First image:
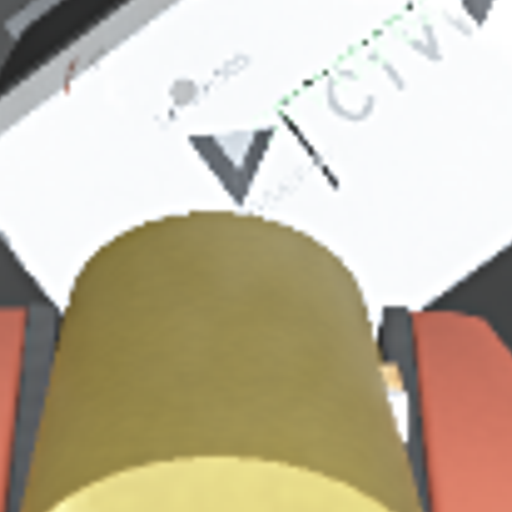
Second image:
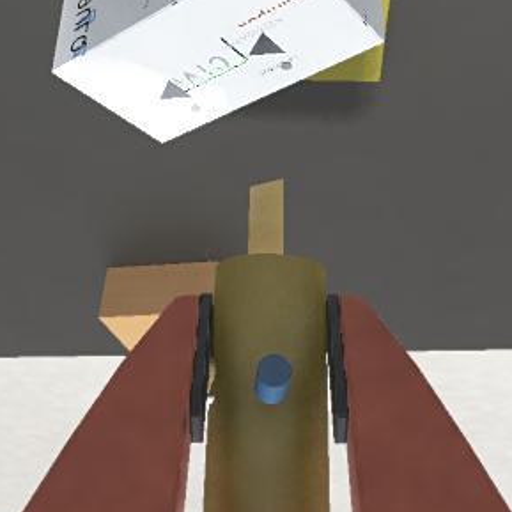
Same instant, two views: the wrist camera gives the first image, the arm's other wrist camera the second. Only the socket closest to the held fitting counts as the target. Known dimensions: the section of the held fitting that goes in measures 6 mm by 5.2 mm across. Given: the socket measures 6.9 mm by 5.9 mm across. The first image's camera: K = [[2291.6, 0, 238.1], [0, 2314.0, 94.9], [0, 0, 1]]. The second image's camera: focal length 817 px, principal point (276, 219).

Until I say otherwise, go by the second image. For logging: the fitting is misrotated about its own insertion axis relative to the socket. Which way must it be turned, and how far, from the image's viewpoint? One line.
counterclockwise 40 degrees
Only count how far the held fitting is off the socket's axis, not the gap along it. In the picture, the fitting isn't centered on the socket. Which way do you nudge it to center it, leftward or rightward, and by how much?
Leftward, 1.3 mm
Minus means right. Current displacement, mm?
-1.3 mm
